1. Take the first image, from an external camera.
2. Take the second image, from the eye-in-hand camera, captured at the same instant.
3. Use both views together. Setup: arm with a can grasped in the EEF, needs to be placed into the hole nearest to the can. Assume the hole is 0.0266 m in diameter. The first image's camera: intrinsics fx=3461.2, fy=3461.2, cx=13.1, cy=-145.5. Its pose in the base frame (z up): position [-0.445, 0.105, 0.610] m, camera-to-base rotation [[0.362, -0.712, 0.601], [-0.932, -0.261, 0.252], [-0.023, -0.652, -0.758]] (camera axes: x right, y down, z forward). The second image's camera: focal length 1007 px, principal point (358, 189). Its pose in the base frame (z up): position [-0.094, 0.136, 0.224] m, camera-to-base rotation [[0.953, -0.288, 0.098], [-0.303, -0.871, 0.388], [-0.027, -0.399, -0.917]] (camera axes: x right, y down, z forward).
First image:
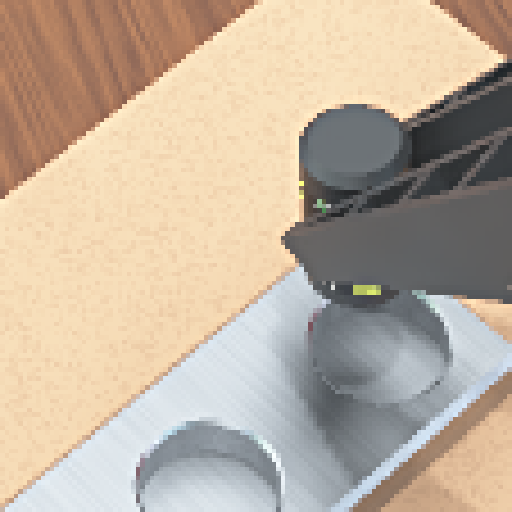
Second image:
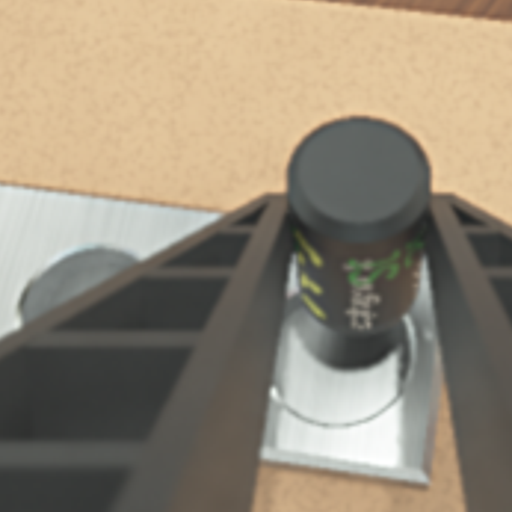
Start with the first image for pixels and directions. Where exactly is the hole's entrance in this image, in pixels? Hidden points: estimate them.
(380, 341)
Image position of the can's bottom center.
(359, 270)
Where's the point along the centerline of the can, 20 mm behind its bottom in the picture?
(356, 202)
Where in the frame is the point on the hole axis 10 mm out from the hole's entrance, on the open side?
(383, 312)
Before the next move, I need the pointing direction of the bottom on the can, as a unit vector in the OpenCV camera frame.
[0.09, 0.71, 0.69]
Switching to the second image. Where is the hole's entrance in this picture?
(337, 348)
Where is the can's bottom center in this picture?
(358, 283)
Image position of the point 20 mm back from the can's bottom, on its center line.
(358, 229)
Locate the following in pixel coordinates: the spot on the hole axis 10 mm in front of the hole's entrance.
(334, 333)
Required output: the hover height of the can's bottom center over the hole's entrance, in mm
11
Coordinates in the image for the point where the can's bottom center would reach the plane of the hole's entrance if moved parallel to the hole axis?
(360, 302)
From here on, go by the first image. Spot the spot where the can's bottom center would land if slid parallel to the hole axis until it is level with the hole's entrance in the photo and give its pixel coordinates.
(356, 303)
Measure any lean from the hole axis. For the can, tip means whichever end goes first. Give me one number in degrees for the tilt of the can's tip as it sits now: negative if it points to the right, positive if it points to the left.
-4.7°
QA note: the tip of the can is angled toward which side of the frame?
Right
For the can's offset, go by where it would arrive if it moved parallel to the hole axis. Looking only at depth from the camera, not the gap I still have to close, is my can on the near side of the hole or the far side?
It's on the far side.
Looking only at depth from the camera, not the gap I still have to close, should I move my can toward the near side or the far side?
Toward the near side.
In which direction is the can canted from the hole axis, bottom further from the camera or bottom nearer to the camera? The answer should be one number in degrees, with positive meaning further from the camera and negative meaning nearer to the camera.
-4.5
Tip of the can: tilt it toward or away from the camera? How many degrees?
Away, 4.5°
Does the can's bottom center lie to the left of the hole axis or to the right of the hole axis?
left
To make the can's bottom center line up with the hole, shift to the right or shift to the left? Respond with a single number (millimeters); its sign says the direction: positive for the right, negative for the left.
5
